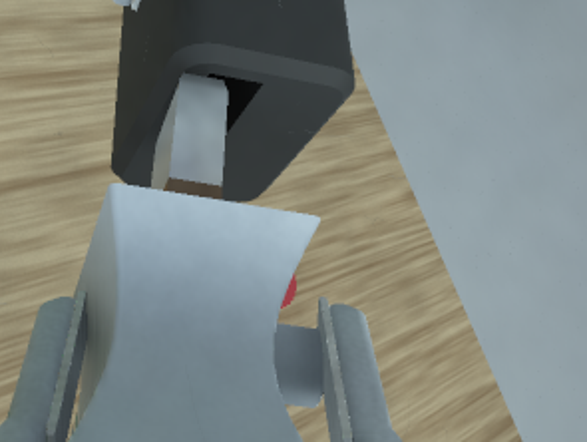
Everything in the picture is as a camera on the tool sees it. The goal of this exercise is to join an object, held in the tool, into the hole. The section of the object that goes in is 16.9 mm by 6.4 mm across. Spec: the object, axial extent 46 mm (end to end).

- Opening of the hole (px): [214, 111]
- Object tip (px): [191, 103]
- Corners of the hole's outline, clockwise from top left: [209, 73], [263, 83], [217, 146], [168, 137]
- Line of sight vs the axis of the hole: 59 degrees
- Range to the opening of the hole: 12.3 cm
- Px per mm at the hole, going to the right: 7.1
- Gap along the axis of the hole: 1.3 mm
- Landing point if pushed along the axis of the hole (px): [191, 95]
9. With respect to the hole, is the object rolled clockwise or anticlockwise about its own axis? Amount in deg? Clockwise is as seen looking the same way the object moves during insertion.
7 degrees anticlockwise
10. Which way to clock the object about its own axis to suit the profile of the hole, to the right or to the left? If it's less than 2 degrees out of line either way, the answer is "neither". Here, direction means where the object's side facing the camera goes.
Right
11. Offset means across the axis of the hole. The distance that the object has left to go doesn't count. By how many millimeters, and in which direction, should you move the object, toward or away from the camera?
4.3 mm away from the camera
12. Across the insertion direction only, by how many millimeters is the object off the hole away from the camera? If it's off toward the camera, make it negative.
-4.3 mm
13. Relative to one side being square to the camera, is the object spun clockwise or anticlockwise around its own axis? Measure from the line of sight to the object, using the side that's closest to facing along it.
Clockwise
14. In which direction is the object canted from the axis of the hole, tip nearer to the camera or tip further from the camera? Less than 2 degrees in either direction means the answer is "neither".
neither
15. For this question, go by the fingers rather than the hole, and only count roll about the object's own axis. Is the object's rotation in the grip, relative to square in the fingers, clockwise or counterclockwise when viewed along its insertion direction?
Clockwise
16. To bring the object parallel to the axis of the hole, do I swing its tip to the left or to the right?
Left
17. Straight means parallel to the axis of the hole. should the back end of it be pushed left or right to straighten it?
right
